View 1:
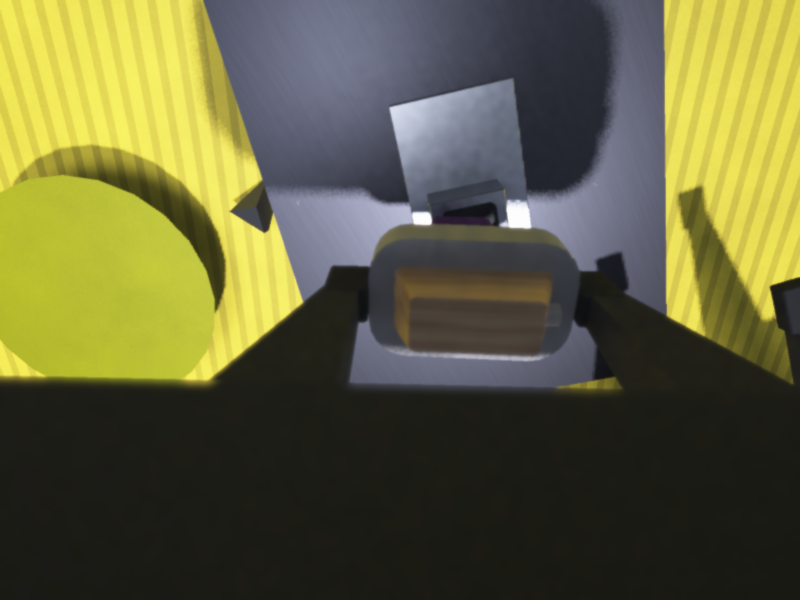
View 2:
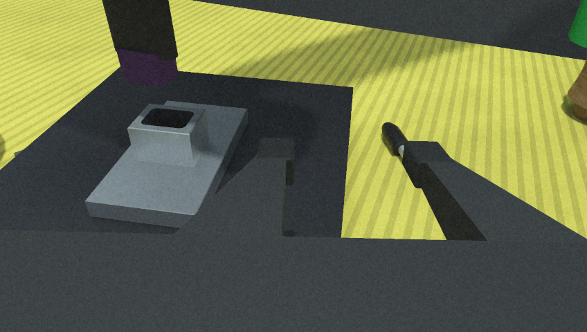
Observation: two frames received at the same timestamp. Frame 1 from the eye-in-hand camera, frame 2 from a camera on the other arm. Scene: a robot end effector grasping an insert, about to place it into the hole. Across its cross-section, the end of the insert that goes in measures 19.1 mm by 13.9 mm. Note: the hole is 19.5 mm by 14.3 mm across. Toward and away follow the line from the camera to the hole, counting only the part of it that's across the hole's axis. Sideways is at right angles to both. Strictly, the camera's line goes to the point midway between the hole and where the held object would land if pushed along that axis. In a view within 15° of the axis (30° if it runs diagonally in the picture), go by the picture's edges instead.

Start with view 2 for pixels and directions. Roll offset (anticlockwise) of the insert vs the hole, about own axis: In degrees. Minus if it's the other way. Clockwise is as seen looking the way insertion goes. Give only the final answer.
-14

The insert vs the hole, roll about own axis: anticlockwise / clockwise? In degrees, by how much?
Clockwise, 14 degrees

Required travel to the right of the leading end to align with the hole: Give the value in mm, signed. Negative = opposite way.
3.7

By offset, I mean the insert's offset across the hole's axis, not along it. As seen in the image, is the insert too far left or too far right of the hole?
Too far left

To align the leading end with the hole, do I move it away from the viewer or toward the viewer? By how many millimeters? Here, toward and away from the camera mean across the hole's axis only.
Toward, 4.7 mm

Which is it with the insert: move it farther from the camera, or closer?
Move it closer to the camera, 4.7 mm.

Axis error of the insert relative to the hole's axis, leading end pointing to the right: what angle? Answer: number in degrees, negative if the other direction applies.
2

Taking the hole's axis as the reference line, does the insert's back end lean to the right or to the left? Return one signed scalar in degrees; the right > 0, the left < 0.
-2
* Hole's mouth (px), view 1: [471, 225]
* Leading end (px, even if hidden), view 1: [459, 236]
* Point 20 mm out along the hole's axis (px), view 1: [478, 244]
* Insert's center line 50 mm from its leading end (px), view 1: [471, 302]
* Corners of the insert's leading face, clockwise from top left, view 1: [432, 216], [489, 218], [485, 257], [430, 255]
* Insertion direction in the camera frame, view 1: [0.01, -0.42, 0.91]
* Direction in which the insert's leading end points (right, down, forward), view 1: [0.05, -0.42, 0.91]
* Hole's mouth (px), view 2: [167, 117]
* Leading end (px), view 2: [151, 77]
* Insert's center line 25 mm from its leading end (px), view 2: [138, 15]
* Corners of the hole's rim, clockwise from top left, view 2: [152, 107], [195, 111], [184, 128], [138, 124]
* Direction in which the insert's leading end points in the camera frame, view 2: [0.01, 0.81, 0.59]
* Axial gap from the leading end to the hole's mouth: 16.7 mm
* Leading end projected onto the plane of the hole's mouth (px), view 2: [158, 113]
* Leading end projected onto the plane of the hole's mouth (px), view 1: [455, 222]

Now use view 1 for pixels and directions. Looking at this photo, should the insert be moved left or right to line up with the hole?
It should be moved right.

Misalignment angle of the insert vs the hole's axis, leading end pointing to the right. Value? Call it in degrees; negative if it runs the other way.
2

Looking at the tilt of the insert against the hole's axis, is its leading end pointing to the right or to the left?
Right

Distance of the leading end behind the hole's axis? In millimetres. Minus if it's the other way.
-3.4
